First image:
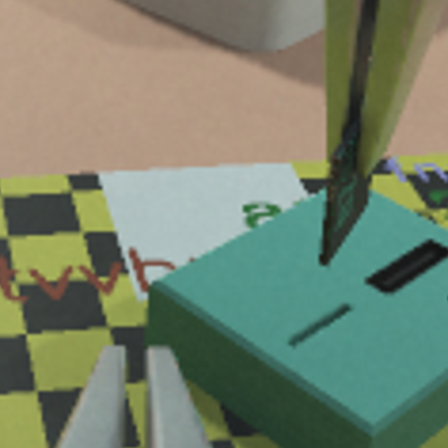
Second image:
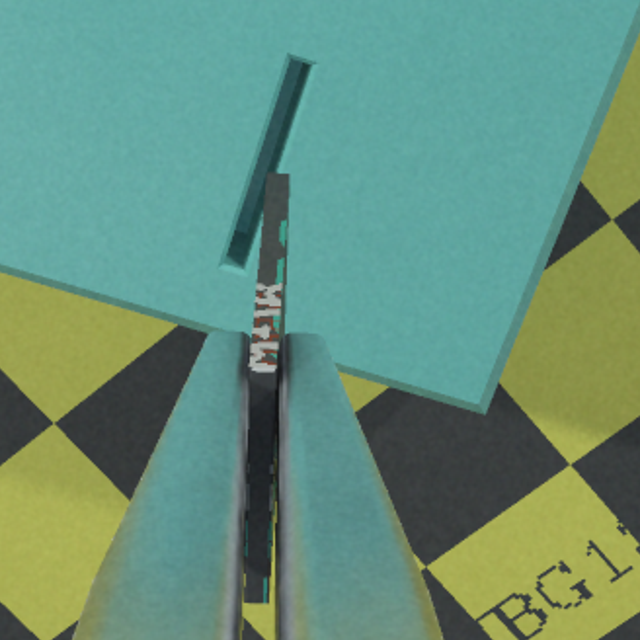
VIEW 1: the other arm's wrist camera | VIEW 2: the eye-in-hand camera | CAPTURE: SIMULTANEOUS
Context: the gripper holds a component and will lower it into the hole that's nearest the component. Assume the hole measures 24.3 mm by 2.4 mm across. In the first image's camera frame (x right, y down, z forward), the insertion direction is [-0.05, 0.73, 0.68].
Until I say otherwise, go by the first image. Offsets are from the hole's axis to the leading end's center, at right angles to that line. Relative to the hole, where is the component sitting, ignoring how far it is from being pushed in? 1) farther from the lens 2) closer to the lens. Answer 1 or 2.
2

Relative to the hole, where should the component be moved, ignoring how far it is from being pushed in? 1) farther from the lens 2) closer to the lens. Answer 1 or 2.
1

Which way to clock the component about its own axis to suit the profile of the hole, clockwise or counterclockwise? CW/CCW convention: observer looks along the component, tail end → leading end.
Clockwise

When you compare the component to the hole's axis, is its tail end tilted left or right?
Left

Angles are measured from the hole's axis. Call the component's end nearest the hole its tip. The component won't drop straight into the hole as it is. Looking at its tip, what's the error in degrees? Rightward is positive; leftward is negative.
+4°

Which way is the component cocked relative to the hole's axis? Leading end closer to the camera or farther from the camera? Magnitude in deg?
Farther, 10°
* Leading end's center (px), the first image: [343, 234]
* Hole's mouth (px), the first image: [320, 323]
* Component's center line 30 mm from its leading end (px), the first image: [357, 132]
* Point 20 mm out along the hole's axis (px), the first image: [335, 261]
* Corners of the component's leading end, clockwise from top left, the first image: [359, 202], [367, 205], [327, 267], [318, 264]
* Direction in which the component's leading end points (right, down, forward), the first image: [0.07, 0.63, 0.78]
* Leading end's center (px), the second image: [275, 284]
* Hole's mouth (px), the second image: [266, 168]
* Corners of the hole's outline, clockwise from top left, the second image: [290, 59], [312, 66], [244, 271], [223, 265]
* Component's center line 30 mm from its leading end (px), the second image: [260, 477]
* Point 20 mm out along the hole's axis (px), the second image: [265, 229]
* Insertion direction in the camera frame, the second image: [0.02, -0.41, 0.91]
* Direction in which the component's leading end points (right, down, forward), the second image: [0.06, -0.57, 0.82]
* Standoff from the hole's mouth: 30 mm
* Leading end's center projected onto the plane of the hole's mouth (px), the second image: [276, 187]
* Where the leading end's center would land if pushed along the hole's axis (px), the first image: [321, 329]
